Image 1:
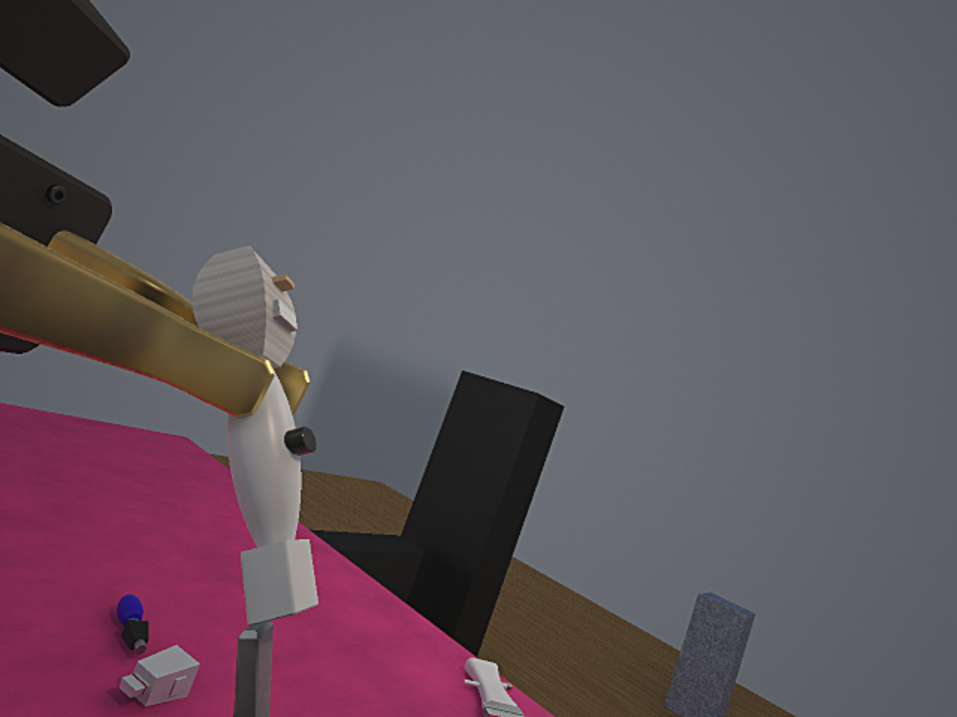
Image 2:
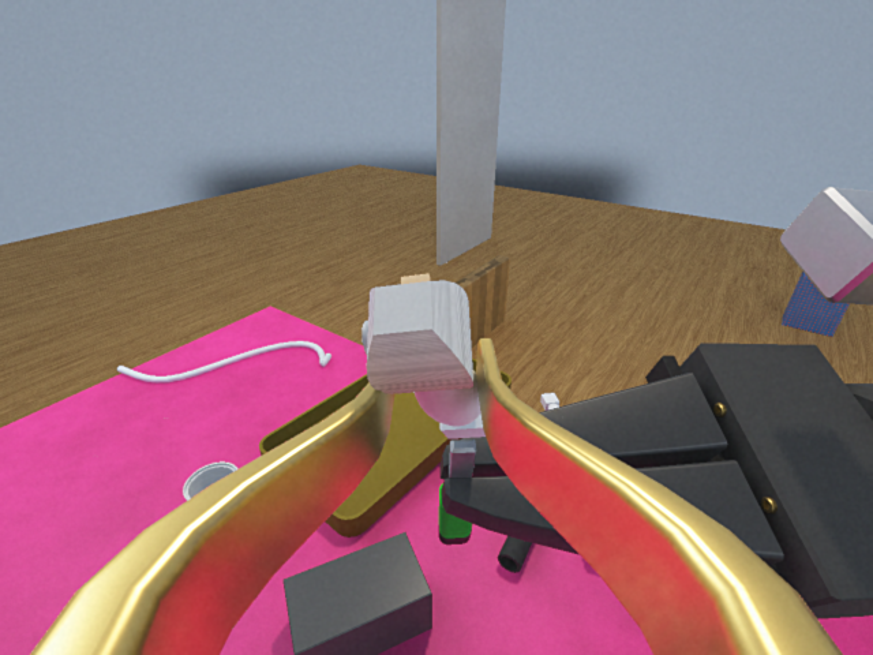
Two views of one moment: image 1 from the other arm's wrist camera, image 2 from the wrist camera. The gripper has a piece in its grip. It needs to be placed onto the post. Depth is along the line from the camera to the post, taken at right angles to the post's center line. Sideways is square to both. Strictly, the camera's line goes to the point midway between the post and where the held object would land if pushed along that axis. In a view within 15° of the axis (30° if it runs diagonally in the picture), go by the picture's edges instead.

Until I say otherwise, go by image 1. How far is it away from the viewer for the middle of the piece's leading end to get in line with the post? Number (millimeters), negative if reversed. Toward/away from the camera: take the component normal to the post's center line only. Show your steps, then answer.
Image 1: leading end at (285, 615), post at (256, 624)
Image 2: leading end at (467, 423), post at (463, 444)
Let g be the gap along the axis, d the offset away from image 1's camera, and s the offset to the right in image 1
s ≈ 5.0 mm
In image 1 it looks 1.0 mm out along the axis: 0.95 g + 0.31 d - 0.01 s = 1.0
In image 2 it looks 0.4 mm across the axis (right is positive): -0.86 d - 0.5 s = 0.4
Solving: g = 2.2 mm, d = -3.4 mm
Final answer: 3.4
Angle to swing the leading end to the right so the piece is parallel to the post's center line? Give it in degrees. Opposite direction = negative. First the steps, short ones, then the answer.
Leading end at (285, 615)
50 mm back along its center line: (254, 371)
If it were straight, that would be at (296, 354)
The difference has a component of 41.6 px to the left
At about 5.1 px/mm, that's 41.6 / 5.1 = 8.2 mm
Its rear end leans asin(8.2 / 50) = 9° that way, so its leading end points to the right
Final answer: -9
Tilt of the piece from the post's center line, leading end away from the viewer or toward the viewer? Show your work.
If it were straight, the piece would be seen about 72° from end-on
It's seen about 88° from end-on
Its rear end leans 88 - 72 = 16° away from the viewer, so its leading end points toward the viewer
Final answer: Toward
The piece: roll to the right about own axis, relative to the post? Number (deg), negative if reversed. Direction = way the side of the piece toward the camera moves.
-3
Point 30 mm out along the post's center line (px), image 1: (264, 465)
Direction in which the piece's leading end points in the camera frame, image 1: [0.24, 0.92, -0.31]
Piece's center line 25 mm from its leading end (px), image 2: (455, 401)
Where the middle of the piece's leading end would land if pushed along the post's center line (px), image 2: (466, 426)
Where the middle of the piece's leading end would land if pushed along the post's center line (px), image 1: (284, 627)
